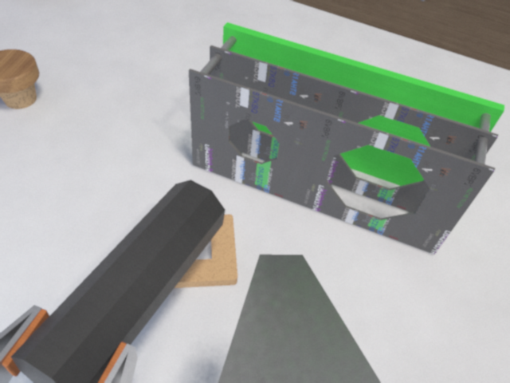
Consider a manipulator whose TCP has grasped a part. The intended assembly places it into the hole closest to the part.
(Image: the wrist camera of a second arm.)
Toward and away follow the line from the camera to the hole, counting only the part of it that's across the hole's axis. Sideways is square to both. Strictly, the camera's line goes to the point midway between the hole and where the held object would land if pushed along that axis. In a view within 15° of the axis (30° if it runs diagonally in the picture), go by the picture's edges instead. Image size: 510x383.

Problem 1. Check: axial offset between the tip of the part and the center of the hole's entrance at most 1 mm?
No
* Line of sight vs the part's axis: 56°
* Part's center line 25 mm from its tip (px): x=171, y=236
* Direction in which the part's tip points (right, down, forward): [0.46, -0.61, 0.64]
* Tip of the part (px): x=199, y=204
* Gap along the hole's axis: 55.0 mm
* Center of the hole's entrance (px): x=253, y=142
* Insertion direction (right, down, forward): [0.38, -0.69, 0.61]
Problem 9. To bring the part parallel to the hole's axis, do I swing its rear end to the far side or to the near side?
Far side
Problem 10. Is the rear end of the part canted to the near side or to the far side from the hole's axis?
Near side
